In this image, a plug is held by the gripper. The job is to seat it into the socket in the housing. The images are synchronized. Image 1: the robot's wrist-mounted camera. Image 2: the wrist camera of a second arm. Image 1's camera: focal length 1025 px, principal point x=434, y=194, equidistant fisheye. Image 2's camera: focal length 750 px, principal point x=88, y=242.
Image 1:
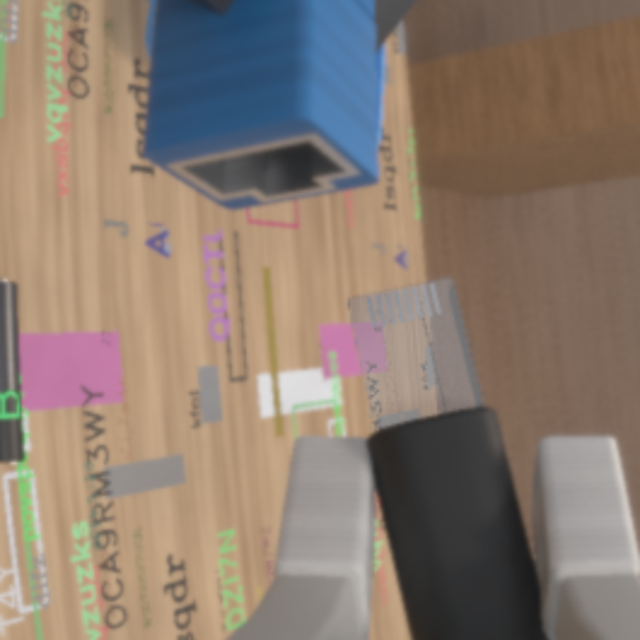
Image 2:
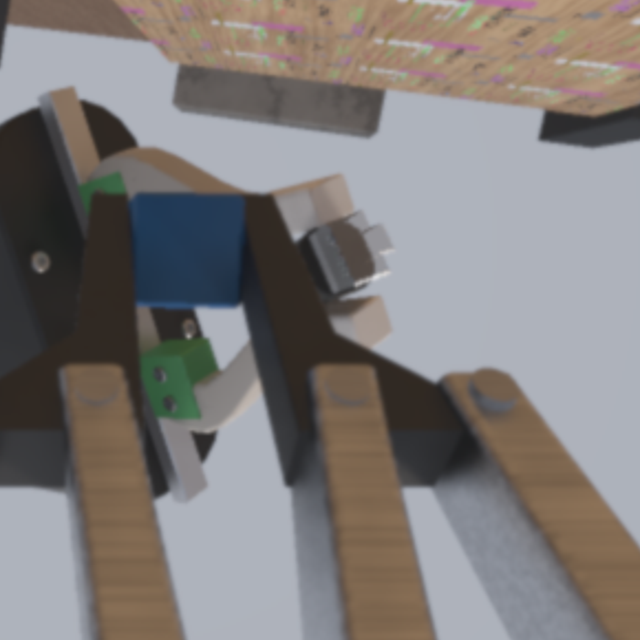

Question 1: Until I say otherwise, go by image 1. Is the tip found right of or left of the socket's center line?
Right
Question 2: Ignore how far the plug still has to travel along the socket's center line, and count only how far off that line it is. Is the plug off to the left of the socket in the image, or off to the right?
It's off to the right.
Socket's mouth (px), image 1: x=263, y=169
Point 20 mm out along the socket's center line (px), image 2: x=164, y=242
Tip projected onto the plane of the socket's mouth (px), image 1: x=397, y=268
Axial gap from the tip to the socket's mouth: 3 mm
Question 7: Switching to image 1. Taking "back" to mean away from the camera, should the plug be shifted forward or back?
forward
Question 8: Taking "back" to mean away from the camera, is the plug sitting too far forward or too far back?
too far back
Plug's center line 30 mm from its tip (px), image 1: x=462, y=560
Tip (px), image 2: x=358, y=247
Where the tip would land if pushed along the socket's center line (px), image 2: x=364, y=247
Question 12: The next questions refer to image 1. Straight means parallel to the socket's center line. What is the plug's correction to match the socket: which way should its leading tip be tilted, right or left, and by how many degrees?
Right, 10.5 degrees
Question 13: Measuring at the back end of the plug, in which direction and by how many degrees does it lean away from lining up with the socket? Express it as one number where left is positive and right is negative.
-10.5°
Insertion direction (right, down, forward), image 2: [-0.03, 0.02, -1.00]
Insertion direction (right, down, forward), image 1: [-0.05, -0.93, 0.36]
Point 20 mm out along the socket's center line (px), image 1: x=262, y=402
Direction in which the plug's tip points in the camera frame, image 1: [-0.23, -0.91, 0.36]
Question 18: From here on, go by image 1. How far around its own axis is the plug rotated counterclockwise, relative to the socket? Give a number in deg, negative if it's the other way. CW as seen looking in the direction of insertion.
-22.4
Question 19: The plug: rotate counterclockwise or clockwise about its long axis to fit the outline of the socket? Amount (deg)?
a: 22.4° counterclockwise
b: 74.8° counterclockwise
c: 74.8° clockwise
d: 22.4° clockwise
a
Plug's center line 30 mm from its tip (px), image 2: x=319, y=268
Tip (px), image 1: x=398, y=294
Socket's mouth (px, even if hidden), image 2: x=172, y=245
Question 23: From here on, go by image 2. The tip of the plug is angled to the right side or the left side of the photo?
It is angled to the left side.
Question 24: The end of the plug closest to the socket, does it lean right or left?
It leans left.
